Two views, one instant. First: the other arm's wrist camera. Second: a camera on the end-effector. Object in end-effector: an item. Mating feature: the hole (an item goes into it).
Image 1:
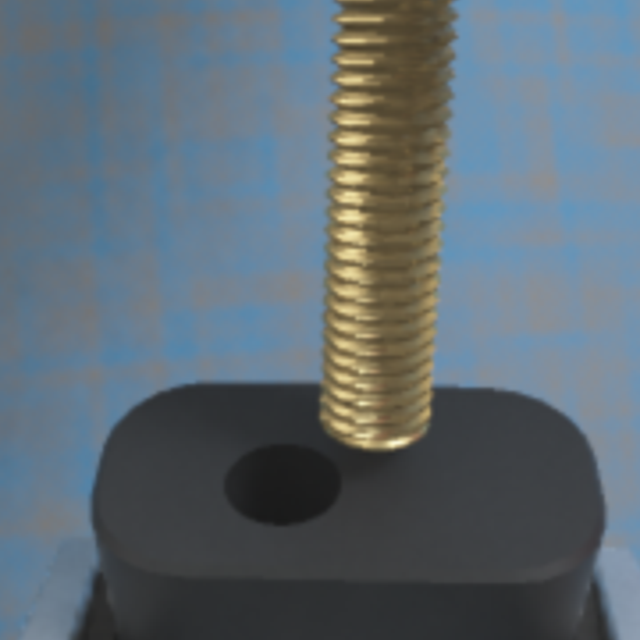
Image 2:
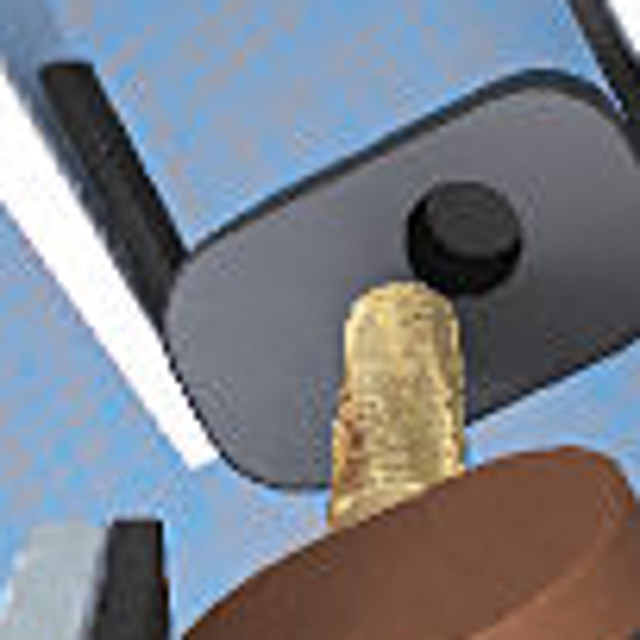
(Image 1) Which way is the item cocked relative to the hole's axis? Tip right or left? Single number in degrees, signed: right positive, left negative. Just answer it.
-1.0
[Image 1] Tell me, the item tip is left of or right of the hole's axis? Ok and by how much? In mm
6.5 mm right
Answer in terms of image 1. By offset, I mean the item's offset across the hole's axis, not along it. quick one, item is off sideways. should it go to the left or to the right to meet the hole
to the left
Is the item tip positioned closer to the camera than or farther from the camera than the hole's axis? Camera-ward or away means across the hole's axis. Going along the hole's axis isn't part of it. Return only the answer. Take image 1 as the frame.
farther
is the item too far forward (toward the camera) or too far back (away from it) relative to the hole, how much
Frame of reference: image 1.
too far back, 3.5 mm
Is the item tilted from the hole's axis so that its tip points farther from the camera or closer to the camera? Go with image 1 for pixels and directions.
closer
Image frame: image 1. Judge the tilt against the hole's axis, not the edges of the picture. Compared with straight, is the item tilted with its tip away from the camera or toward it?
It's tilted with its tip toward the camera.
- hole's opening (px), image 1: x=282, y=483
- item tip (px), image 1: x=374, y=424
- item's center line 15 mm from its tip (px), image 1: x=384, y=227
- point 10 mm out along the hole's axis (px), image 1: x=279, y=372
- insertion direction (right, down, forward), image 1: [-0.03, 0.67, 0.75]
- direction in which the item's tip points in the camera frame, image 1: [-0.04, 0.80, 0.60]
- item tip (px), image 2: x=402, y=332
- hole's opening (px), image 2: x=463, y=239
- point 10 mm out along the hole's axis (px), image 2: x=454, y=258
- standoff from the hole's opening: 2.5 mm
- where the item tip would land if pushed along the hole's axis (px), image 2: x=405, y=326
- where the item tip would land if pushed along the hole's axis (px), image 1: x=373, y=450
